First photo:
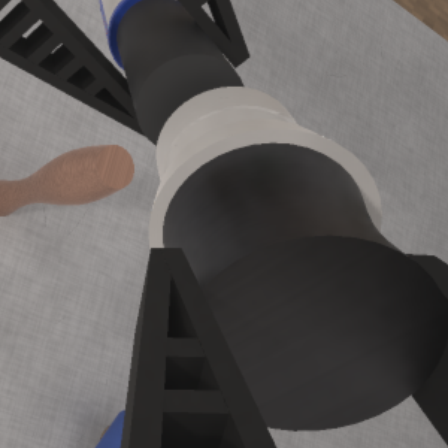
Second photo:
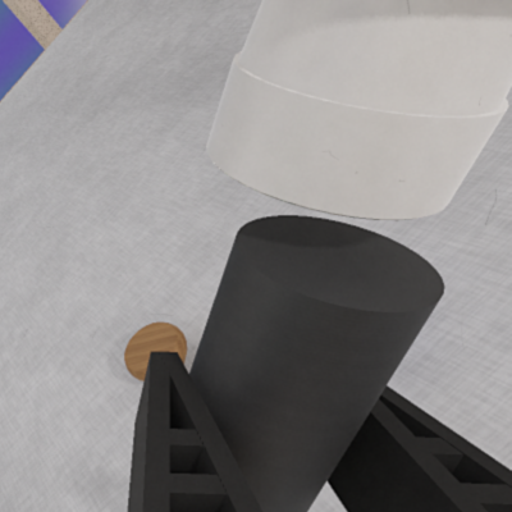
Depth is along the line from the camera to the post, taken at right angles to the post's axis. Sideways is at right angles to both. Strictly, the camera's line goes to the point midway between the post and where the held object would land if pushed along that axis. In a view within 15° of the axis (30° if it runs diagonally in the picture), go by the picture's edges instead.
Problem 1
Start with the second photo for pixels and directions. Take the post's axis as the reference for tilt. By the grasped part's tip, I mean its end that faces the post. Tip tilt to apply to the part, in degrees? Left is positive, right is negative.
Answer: -2°

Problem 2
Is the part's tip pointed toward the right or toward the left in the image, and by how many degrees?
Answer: Toward the left, 2°

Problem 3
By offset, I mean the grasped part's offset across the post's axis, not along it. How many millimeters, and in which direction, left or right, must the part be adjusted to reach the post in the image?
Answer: 5.8 mm, right

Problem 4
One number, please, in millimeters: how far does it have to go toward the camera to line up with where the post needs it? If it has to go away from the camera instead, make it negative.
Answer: +8.6 mm
